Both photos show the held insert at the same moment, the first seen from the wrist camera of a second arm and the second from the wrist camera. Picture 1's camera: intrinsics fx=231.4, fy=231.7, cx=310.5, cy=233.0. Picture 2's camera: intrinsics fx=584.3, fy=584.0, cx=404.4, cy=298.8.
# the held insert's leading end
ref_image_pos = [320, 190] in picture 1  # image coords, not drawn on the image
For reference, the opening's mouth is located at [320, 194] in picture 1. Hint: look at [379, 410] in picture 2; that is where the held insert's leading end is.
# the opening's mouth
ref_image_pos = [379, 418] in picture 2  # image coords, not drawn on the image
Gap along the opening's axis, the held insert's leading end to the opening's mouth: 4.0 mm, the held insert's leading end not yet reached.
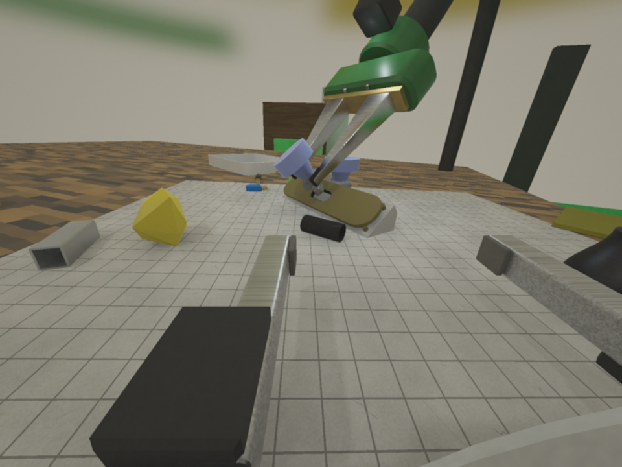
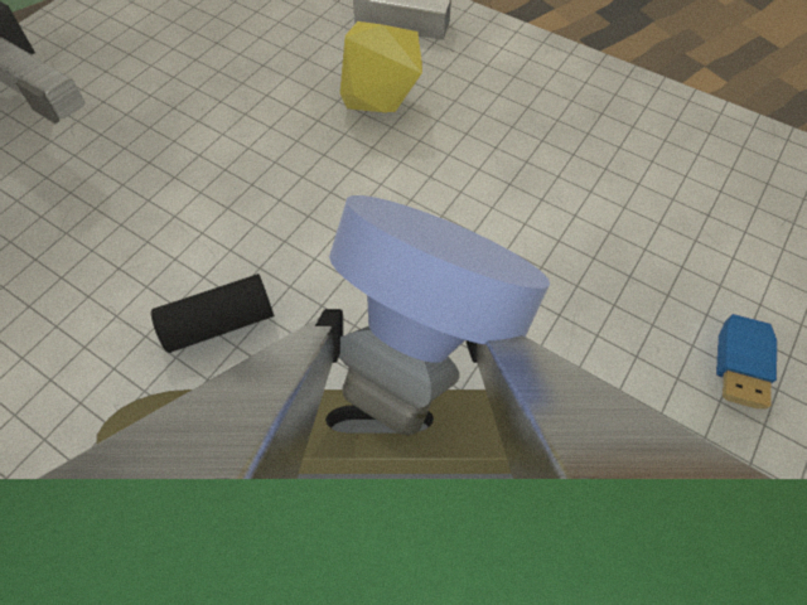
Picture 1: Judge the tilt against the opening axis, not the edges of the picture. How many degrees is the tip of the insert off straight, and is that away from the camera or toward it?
18°, toward the camera
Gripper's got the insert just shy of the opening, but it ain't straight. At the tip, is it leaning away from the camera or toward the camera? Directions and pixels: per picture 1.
Toward
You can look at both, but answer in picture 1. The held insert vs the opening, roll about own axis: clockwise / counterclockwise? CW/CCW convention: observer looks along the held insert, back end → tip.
clockwise
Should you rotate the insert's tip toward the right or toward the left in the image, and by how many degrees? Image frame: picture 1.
Toward the left, 6°
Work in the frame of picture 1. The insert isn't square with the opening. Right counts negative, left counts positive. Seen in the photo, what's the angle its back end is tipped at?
6°
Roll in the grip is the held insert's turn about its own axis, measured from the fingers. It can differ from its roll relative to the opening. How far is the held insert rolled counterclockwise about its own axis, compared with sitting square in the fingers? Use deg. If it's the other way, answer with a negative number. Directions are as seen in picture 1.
-30
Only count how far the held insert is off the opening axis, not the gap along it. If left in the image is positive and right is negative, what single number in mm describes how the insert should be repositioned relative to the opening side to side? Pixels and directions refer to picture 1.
+2 mm
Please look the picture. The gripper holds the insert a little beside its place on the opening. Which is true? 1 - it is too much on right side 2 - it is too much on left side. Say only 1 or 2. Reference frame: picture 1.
1
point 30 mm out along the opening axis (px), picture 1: [307, 175]
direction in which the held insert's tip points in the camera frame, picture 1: [0.64, 0.67, 0.38]
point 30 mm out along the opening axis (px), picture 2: [378, 324]
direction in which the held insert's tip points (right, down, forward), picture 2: [-0.33, 0.88, 0.34]
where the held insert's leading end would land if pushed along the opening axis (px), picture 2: [379, 422]
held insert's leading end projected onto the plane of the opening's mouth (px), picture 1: [321, 192]
